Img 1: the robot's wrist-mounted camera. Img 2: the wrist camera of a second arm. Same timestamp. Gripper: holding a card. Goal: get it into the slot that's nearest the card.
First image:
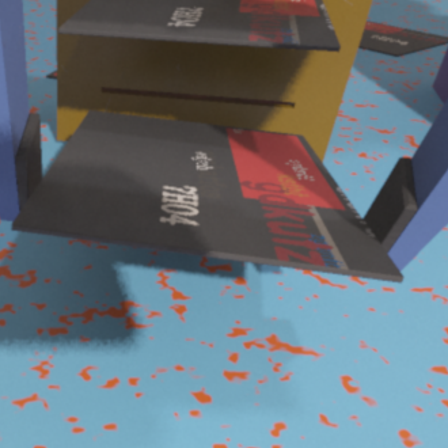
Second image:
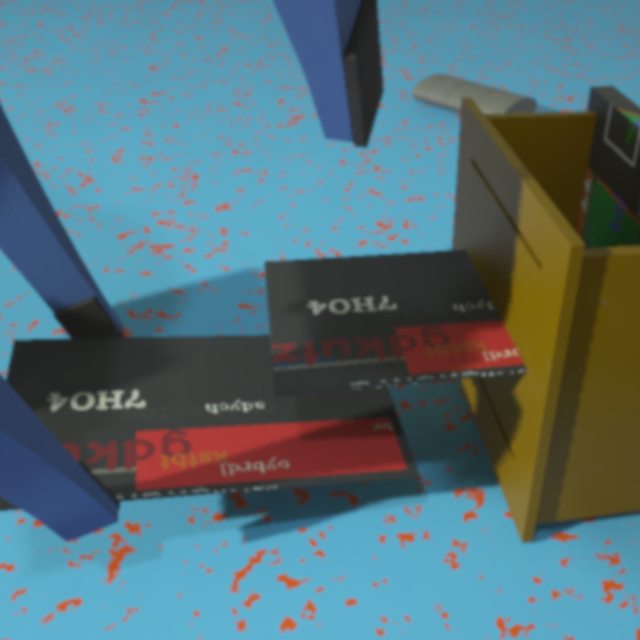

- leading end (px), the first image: (194, 124)
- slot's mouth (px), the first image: (195, 97)
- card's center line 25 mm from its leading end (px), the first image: (195, 147)
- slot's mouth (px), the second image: (483, 386)
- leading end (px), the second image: (391, 397)
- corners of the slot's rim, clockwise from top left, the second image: (459, 327), (513, 453), (513, 458), (459, 332)
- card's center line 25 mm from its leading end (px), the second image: (289, 402)
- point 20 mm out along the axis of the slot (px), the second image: (406, 393)
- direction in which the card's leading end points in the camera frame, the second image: [0.95, -0.04, 0.32]
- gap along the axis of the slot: 24 mm
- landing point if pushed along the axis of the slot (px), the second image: (485, 388)
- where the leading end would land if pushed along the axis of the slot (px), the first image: (201, 96)

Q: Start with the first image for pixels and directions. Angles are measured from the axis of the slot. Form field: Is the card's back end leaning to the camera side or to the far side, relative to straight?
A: The back end leans 7° to the camera side.

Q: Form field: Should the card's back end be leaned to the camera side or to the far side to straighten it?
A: The back end should be leaned 7° to the far side.

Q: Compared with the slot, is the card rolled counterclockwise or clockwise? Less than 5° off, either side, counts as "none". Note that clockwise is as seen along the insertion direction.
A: none

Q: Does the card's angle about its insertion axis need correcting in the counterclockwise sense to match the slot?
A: Yes.

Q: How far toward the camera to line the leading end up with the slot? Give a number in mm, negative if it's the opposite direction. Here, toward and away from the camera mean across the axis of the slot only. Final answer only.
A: -1

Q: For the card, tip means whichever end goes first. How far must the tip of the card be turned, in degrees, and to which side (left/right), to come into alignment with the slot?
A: 3 degrees, right

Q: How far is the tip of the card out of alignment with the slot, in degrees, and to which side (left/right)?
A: 3 degrees, left

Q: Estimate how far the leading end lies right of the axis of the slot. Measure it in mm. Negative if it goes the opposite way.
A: 2

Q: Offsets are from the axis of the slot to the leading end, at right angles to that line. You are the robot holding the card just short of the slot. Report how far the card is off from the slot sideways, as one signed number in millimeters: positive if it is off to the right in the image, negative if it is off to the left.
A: +2 mm
